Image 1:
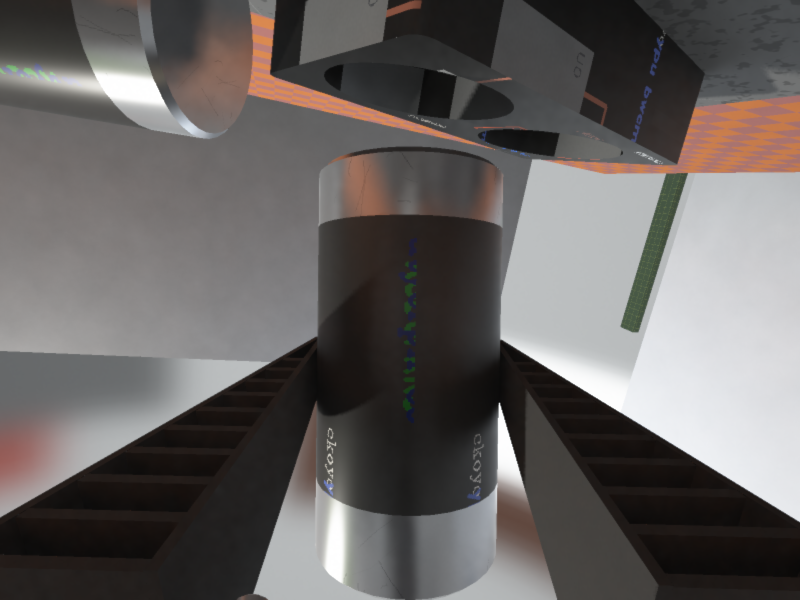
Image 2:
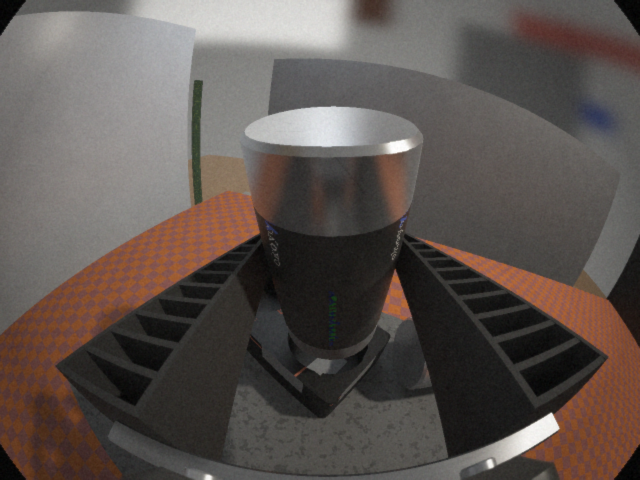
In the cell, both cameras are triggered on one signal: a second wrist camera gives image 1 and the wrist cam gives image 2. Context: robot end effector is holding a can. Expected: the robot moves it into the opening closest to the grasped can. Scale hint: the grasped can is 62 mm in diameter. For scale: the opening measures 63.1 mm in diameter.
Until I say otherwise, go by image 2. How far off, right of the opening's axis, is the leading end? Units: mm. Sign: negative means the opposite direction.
-1.3
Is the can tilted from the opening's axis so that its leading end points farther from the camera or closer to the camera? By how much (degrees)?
14° farther
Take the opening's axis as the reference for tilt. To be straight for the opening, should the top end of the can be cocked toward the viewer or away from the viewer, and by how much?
Away from the viewer, 14°
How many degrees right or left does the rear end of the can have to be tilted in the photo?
6° right.
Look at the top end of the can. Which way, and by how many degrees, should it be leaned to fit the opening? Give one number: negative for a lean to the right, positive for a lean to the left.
-6°
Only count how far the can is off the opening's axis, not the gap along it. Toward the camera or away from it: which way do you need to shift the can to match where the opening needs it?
Away
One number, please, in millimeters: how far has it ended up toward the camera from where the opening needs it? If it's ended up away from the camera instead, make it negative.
+2.1 mm
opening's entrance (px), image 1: (418, 96)
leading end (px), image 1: (410, 175)
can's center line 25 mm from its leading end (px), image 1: (409, 248)
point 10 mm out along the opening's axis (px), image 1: (413, 127)
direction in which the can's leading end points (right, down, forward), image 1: [0.01, -1.00, -0.02]
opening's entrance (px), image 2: (328, 338)
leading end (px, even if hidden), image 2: (331, 319)
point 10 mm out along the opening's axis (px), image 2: (330, 330)
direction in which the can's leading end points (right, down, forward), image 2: [0.03, 0.75, 0.66]
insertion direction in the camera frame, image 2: [-0.12, 0.86, 0.49]
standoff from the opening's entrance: 25.5 mm
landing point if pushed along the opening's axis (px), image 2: (326, 340)
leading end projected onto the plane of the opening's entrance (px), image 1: (424, 95)
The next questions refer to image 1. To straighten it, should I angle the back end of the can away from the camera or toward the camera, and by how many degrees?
Away from the camera, 12 degrees
